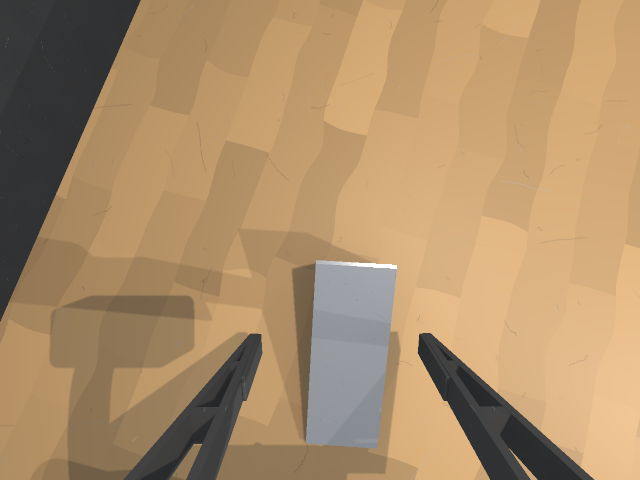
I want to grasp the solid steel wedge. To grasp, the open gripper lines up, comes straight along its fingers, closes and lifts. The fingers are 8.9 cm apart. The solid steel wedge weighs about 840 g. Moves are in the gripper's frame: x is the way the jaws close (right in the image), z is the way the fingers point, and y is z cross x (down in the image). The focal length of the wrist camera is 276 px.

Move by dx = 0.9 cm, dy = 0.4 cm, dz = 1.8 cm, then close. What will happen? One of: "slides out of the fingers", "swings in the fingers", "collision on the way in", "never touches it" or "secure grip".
secure grip

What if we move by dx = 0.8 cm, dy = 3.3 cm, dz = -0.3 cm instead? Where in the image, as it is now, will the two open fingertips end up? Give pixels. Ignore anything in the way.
(277, 396) and (429, 396)

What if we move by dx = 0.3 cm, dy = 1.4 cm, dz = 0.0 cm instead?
(268, 364) and (421, 364)

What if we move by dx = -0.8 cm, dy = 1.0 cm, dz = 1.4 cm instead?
(255, 344) and (396, 343)

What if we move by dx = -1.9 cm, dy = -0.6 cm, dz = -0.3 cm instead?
(226, 336) and (386, 336)
